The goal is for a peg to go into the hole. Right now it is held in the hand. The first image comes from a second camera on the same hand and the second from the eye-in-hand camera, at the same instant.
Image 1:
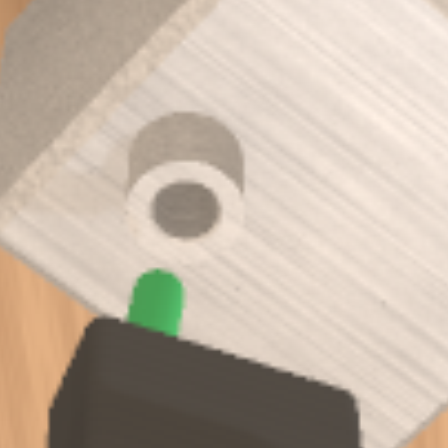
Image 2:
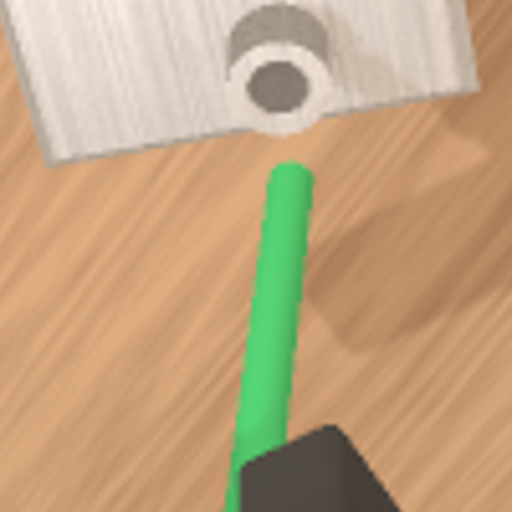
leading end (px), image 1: [159, 293]
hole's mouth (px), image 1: [185, 212]
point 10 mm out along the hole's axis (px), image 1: [184, 270]
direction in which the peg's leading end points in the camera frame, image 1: [0.12, -0.22, 0.97]
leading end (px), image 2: [291, 176]
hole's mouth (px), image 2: [278, 89]
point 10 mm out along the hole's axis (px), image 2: [278, 135]
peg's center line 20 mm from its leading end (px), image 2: [274, 318]
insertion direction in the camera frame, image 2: [0.08, -0.54, 0.84]
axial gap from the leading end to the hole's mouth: 0.0150 m
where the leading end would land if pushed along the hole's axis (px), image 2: [290, 105]
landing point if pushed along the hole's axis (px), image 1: [161, 205]

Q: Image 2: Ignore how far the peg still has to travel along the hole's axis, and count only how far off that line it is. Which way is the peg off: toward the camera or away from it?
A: Away from the camera, 2.1 mm.

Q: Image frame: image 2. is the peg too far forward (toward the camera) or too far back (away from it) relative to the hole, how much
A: too far back, 2.1 mm

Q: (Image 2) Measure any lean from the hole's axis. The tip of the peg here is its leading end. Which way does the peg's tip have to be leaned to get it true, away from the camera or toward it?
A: Away

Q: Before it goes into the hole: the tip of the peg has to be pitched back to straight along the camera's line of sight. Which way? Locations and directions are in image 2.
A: Away from the lens

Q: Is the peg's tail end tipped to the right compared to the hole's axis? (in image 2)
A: no

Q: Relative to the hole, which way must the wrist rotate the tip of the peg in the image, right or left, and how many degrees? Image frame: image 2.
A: Left, 5.2 degrees

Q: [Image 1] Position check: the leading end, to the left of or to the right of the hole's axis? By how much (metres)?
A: left, 0.0024 m

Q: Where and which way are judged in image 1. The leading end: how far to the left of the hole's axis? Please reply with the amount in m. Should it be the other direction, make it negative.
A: 0.0024
